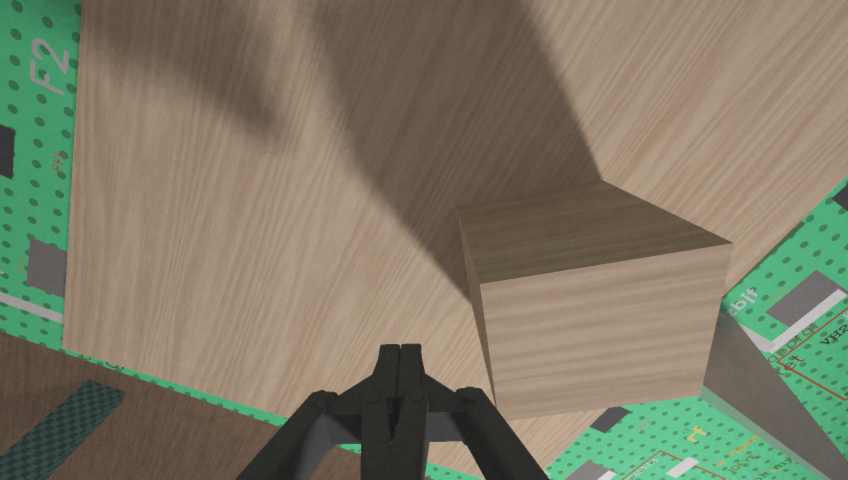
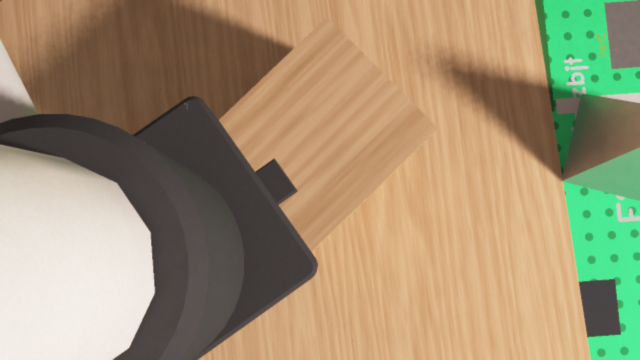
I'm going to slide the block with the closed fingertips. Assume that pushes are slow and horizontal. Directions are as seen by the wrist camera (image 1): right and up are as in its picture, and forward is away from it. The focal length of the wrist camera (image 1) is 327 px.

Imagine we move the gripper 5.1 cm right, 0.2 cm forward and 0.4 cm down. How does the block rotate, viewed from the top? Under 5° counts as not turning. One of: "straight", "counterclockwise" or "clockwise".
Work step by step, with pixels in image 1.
The push goes from [401, 359] to [543, 369].
In image 1, it goes mostly right.
The center of mass is at [557, 285]. Projected to the push's height, it's at [589, 330].
The push's line passes below the center of mass.
Pushing right, below the center of mass, turns it counterclockwise.
Answer: counterclockwise
